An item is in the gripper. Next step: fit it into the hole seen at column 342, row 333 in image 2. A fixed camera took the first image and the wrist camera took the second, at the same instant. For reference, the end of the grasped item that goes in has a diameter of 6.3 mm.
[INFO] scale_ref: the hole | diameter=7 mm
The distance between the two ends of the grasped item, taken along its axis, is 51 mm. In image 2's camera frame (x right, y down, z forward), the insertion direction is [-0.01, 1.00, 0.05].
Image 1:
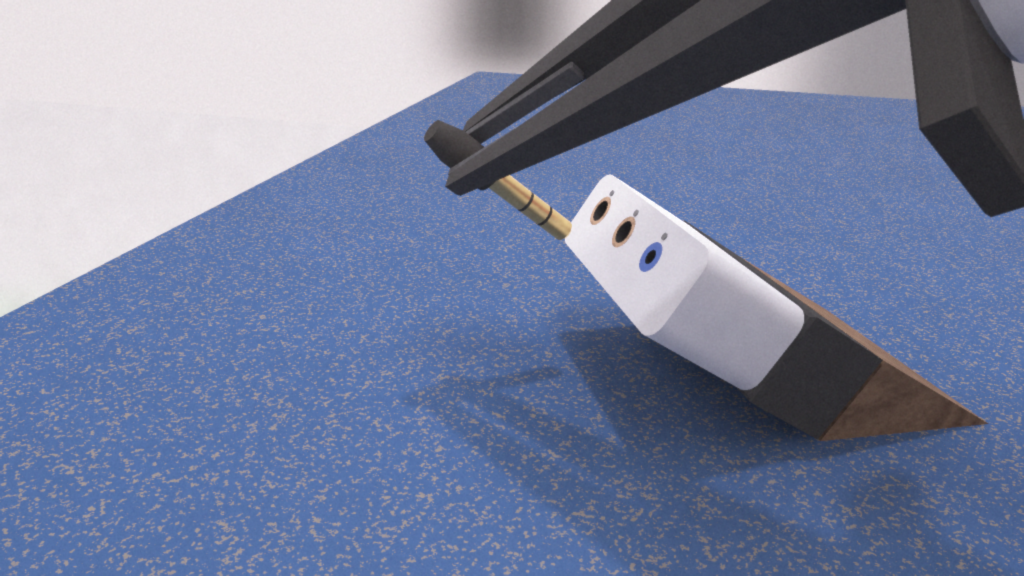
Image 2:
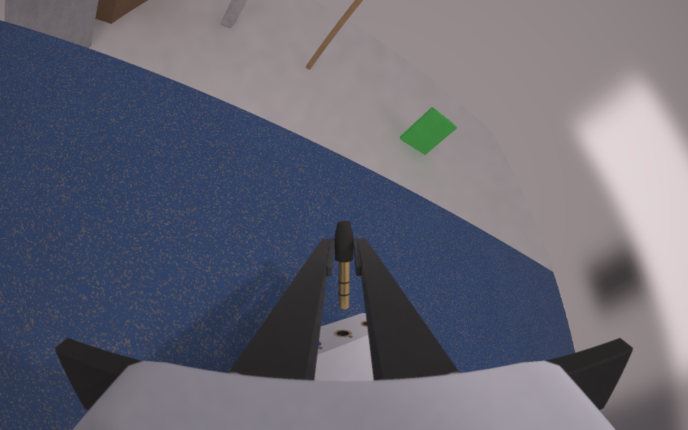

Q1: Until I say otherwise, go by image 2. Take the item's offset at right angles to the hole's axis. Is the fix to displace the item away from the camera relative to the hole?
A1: No
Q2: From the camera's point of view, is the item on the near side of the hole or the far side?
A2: The far side.
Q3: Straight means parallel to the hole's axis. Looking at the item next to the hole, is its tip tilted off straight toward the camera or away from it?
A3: Its tip is tilted off away from the camera.
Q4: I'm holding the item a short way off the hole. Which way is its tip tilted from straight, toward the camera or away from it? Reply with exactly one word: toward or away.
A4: away
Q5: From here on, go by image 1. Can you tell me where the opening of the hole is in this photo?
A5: [623, 231]
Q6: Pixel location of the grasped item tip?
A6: [566, 232]
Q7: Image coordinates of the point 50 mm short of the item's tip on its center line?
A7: [433, 131]
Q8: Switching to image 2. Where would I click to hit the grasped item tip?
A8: [343, 307]
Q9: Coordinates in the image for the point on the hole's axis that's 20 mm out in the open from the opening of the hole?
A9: [343, 299]
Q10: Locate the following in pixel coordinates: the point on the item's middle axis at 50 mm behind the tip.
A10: [343, 223]
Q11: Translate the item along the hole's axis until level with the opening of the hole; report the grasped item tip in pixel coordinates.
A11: [343, 323]
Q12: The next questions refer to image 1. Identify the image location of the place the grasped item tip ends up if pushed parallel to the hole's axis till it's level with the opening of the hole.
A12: [593, 248]
